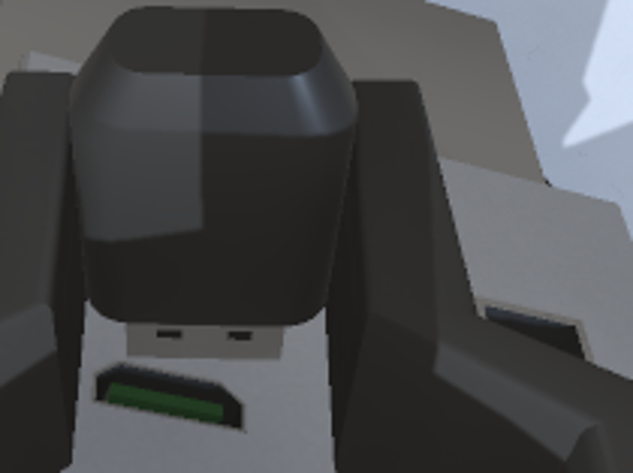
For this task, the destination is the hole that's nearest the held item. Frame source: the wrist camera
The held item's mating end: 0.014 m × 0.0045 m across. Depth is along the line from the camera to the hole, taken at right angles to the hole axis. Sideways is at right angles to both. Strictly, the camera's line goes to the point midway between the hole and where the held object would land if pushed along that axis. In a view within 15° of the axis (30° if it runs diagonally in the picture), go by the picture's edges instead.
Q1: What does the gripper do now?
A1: Tilt the held item's back end 13 degrees to the right and 14 degrees away from the viewer, pivoting on its tip. Move the held item 2.4 mm toward the viewer. Then push it straight in.

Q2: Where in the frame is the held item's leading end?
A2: (204, 339)

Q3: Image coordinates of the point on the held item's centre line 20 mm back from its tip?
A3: (209, 202)

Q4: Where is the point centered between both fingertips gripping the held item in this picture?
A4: (209, 175)

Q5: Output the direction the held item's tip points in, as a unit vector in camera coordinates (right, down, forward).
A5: [-0.02, 0.63, 0.78]

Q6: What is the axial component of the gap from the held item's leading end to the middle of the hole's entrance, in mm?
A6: 6.3 mm

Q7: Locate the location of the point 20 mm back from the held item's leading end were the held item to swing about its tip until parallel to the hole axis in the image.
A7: (282, 187)

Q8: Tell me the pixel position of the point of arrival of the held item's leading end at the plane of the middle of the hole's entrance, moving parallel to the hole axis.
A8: (183, 380)
